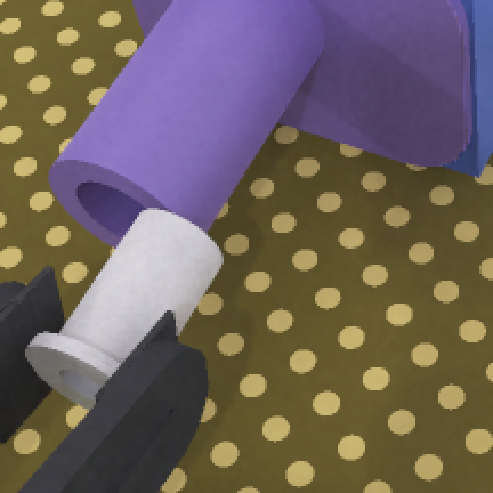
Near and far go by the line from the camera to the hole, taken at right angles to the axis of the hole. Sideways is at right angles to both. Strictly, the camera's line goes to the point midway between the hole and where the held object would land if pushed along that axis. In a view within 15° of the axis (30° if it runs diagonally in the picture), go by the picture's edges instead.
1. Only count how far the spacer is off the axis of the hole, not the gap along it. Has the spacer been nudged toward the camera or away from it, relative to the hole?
Toward it
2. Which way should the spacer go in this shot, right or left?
It should go left.
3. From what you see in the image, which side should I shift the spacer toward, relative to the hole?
The left
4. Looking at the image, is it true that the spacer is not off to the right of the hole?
No
